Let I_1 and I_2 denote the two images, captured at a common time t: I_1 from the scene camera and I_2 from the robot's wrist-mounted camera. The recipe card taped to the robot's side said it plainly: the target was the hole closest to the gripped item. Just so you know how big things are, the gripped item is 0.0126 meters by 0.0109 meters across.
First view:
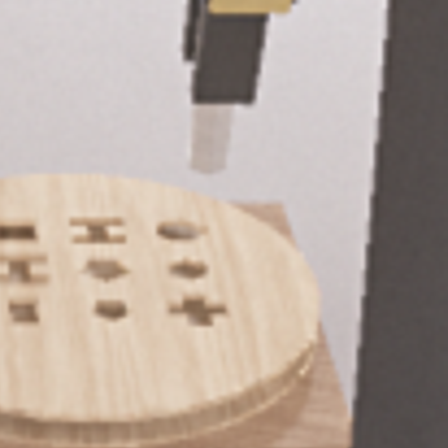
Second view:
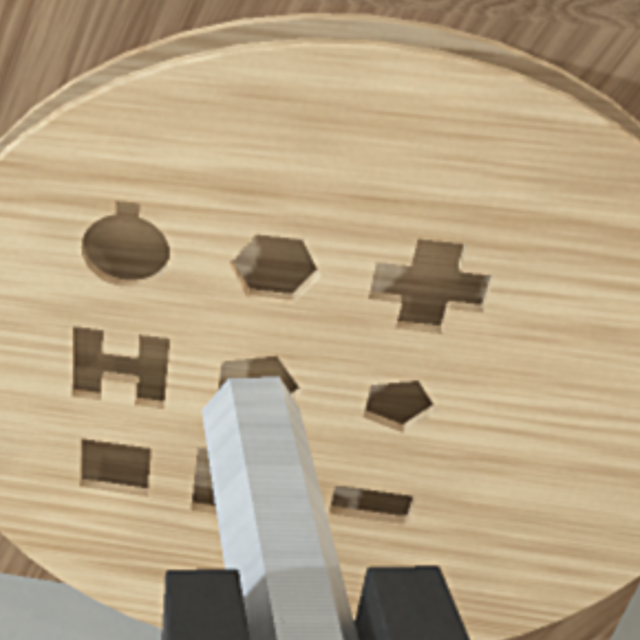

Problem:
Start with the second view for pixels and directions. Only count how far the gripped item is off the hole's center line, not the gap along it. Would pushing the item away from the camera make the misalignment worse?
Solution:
No
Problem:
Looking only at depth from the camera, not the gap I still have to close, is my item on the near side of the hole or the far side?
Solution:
It's on the near side.
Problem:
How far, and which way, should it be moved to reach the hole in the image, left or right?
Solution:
2.2 mm right
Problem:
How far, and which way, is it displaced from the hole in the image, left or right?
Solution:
2.2 mm left
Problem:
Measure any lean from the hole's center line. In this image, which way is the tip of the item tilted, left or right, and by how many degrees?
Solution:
Left, 11 degrees
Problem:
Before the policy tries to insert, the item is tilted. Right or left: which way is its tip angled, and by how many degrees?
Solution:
Left, 11 degrees
